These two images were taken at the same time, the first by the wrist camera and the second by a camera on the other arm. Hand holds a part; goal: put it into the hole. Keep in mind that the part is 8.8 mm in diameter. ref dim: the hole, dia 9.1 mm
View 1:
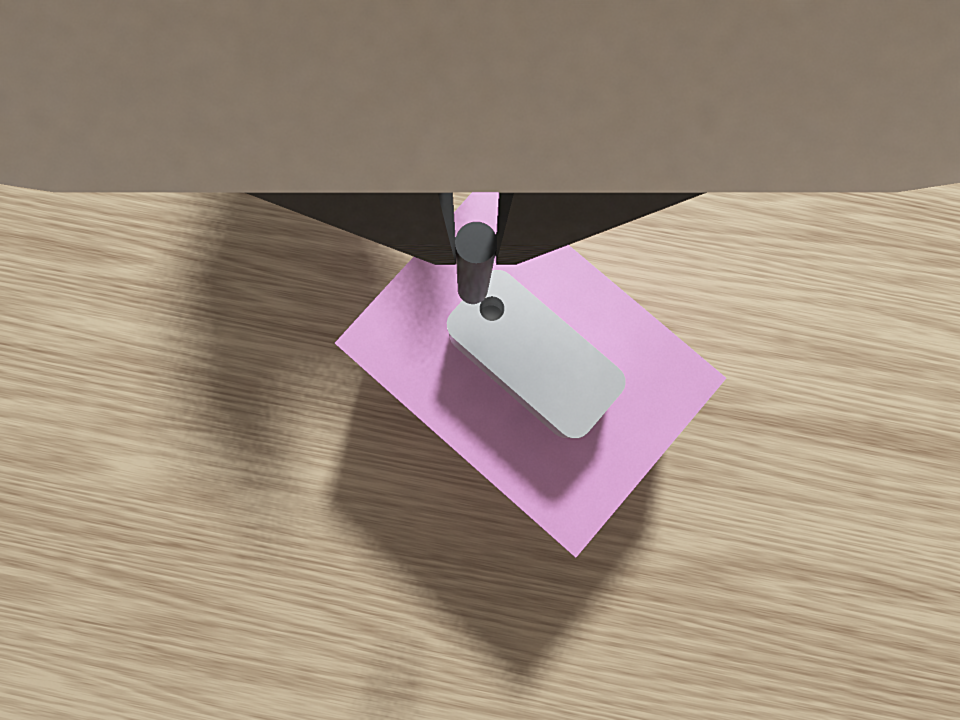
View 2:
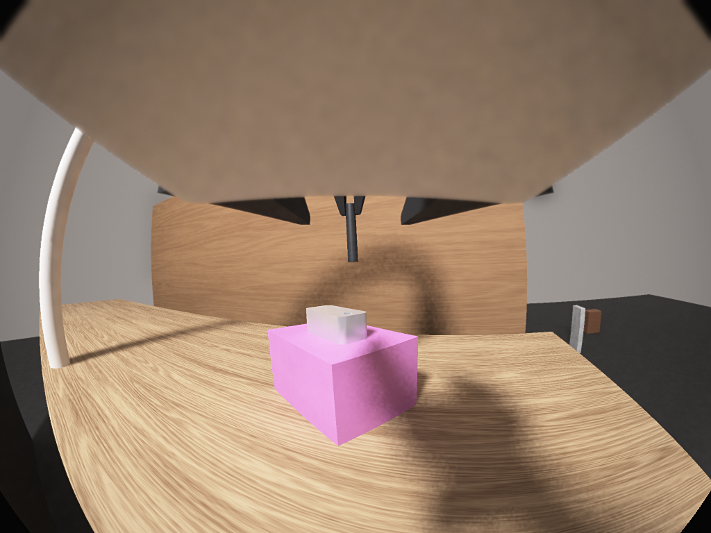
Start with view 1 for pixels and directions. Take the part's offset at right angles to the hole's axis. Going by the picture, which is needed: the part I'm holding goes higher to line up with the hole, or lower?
higher
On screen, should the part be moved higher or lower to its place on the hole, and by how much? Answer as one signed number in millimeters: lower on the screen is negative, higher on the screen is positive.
+3.3 mm
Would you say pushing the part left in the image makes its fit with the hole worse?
Yes
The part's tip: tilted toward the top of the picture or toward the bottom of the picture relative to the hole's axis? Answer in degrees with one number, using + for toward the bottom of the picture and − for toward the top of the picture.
-2
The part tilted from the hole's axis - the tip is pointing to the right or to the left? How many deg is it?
1 deg left
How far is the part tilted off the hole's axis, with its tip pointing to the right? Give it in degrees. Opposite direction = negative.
-1
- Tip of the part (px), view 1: (472,289)
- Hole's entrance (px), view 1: (492,308)
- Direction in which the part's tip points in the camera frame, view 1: [-0.02, 0.07, 1.00]
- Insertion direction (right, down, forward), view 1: [0.00, 0.11, 0.99]
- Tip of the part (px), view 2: (353,261)
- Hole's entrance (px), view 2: (346,313)
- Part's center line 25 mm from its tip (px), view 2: (351,233)
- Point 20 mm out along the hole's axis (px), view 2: (345,290)
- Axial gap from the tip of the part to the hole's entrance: 44.3 mm
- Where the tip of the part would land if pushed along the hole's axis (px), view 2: (355,312)
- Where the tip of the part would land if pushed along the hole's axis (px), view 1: (473,317)
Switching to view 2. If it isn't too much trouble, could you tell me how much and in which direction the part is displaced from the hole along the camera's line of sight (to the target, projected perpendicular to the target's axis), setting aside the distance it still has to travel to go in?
1.9 mm away from the camera
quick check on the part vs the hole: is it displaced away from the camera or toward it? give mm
away from the camera, 1.9 mm
